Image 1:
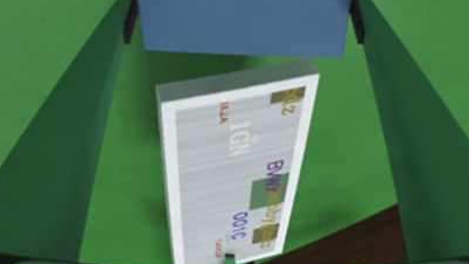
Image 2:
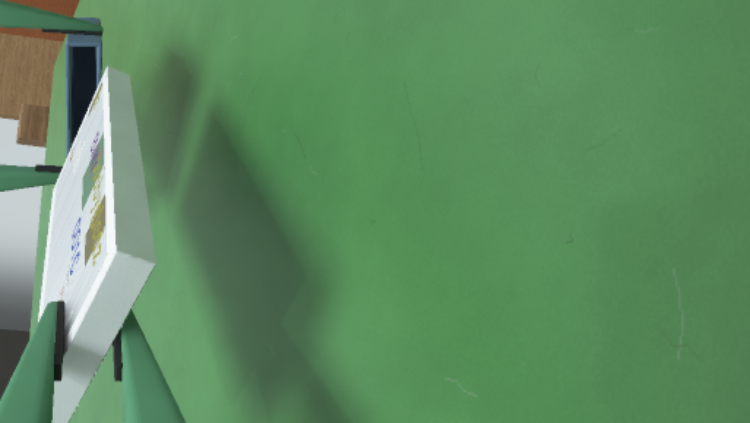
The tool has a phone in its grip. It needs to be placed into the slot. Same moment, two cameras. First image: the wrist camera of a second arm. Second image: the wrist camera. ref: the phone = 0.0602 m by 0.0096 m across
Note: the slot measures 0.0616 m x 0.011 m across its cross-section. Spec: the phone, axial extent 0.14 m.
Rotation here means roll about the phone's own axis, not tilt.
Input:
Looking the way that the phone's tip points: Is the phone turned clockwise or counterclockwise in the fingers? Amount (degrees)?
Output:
clockwise, 22°
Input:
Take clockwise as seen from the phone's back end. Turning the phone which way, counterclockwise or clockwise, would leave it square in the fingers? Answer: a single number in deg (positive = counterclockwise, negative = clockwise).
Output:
+22
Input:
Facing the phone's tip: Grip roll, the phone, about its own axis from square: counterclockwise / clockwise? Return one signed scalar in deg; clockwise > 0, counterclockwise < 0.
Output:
-22
